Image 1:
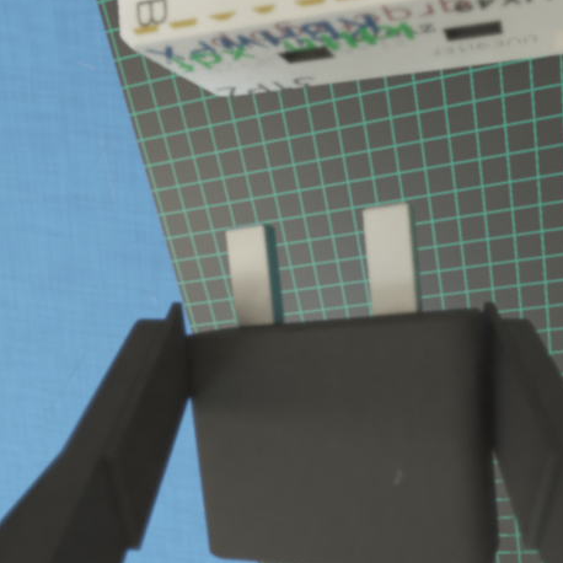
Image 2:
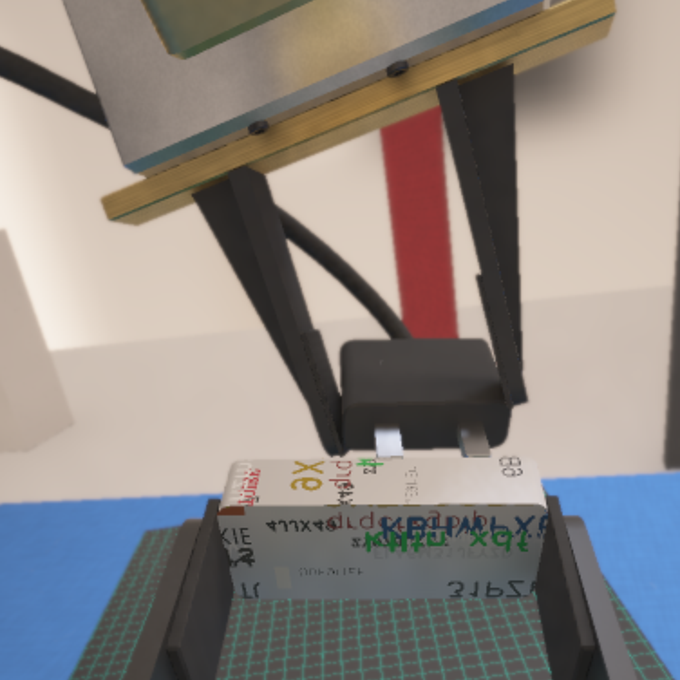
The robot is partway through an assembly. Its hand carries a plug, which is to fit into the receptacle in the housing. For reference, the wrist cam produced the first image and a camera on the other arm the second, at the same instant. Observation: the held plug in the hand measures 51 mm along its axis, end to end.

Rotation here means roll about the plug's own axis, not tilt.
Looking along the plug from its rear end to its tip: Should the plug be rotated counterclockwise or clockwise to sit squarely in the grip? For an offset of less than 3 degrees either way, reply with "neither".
Clockwise
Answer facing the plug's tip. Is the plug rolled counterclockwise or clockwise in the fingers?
Clockwise
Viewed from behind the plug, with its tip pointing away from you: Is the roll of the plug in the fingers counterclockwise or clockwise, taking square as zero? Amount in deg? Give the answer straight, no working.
Counterclockwise, 21 degrees
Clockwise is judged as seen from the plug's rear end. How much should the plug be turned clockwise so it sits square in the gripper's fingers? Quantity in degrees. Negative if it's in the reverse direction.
+21
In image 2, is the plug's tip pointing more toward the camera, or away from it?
Toward
